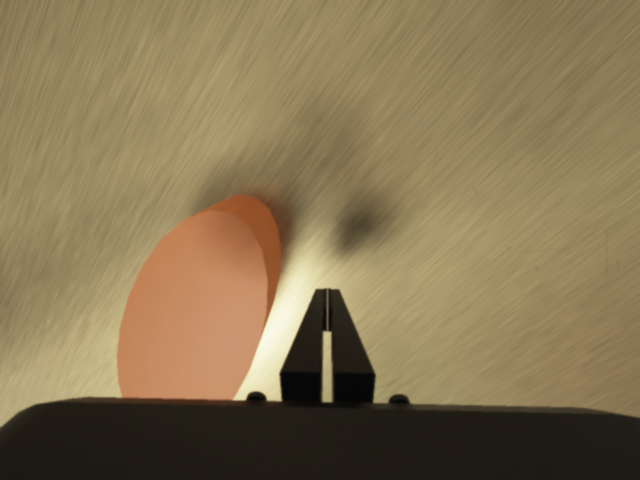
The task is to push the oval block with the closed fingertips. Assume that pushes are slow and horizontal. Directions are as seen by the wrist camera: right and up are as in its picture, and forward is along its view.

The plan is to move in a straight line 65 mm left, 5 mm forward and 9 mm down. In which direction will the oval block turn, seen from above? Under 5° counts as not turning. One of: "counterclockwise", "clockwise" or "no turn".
counterclockwise

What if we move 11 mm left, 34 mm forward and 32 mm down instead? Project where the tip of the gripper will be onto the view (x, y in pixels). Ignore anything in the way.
(308, 333)

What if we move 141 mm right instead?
(596, 298)
